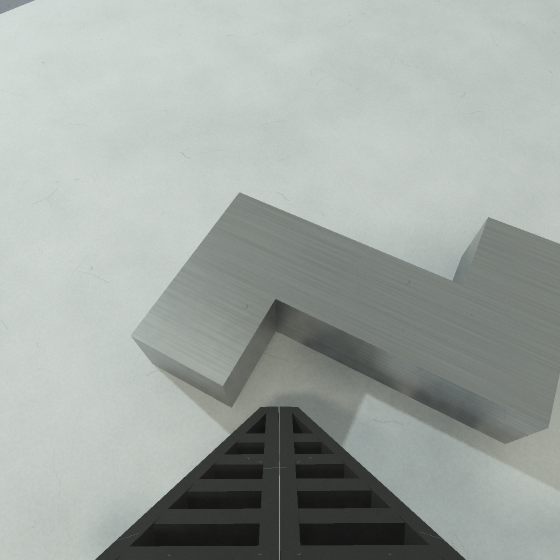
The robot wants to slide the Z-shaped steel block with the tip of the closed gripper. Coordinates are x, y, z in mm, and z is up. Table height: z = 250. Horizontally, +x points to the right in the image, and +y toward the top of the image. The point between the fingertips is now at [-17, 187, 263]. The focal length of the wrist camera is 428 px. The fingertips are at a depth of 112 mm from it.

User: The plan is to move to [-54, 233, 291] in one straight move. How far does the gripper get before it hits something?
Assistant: About 13 mm

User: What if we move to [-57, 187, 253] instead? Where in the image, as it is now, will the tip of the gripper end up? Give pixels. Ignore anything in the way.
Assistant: [137, 434]
